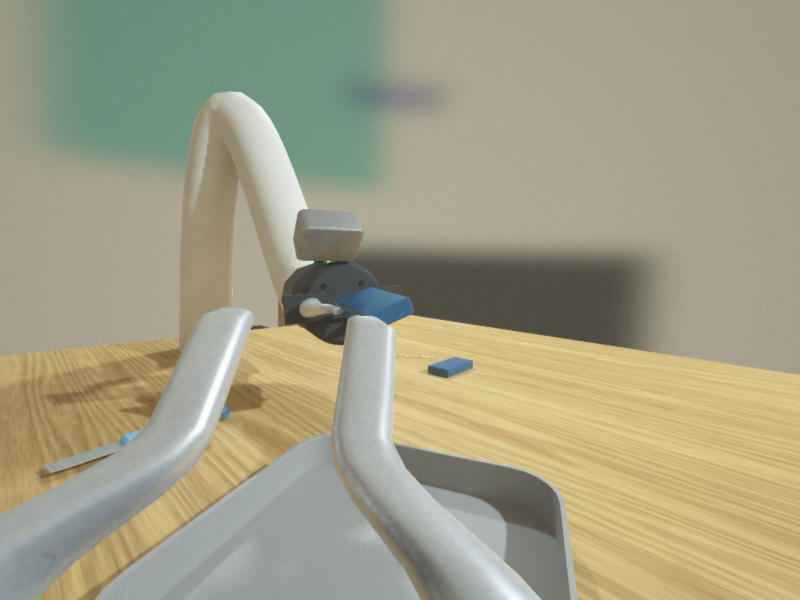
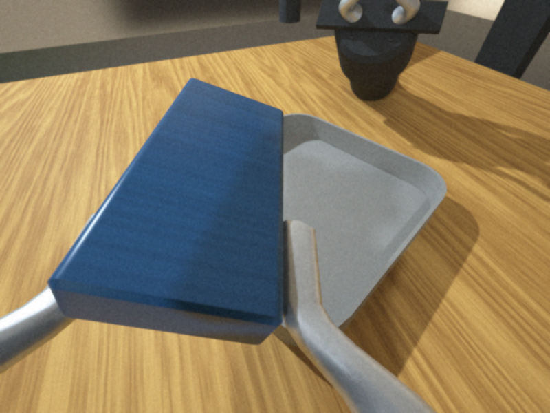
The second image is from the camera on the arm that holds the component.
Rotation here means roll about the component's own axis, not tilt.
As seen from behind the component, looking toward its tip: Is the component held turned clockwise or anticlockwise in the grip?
Clockwise

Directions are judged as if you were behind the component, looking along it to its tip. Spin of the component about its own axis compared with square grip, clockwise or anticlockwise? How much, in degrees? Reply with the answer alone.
Clockwise, 16 degrees
